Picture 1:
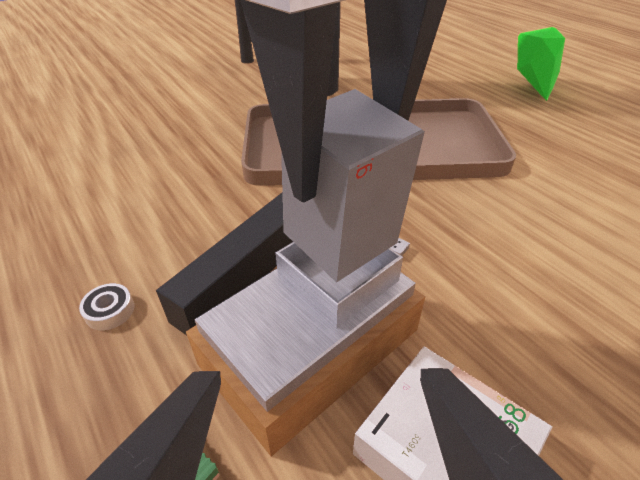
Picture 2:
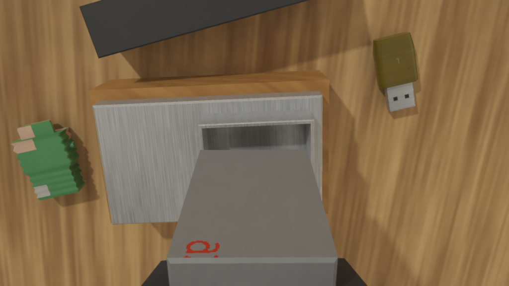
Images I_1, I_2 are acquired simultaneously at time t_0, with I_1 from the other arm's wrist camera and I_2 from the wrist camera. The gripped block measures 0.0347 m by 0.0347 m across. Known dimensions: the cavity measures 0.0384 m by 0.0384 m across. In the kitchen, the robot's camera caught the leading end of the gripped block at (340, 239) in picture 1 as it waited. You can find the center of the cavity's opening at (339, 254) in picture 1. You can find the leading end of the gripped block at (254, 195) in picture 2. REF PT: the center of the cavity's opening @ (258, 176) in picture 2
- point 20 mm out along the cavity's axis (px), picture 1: (340, 220)
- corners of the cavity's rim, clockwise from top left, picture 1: (279, 252), (340, 215), (399, 256), (337, 300)
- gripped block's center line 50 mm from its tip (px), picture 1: (350, 140)
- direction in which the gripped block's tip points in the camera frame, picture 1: [-0.04, 0.67, 0.74]
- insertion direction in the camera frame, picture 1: [0.00, 0.72, 0.69]
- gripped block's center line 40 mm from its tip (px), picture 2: (253, 273)
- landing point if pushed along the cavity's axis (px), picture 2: (254, 181)
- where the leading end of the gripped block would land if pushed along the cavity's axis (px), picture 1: (339, 258)
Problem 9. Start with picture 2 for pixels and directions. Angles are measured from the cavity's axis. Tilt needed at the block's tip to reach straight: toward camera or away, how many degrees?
Away, 5°
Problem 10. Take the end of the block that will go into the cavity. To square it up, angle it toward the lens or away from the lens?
Away from the lens
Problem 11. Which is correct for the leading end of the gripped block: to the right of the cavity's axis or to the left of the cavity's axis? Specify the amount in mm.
left, 1.7 mm
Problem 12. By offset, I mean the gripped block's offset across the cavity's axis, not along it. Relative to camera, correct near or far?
Near
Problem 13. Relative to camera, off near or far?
Far
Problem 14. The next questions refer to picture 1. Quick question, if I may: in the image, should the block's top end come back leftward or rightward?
It should come back 3° leftward.
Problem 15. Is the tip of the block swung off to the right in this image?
No.
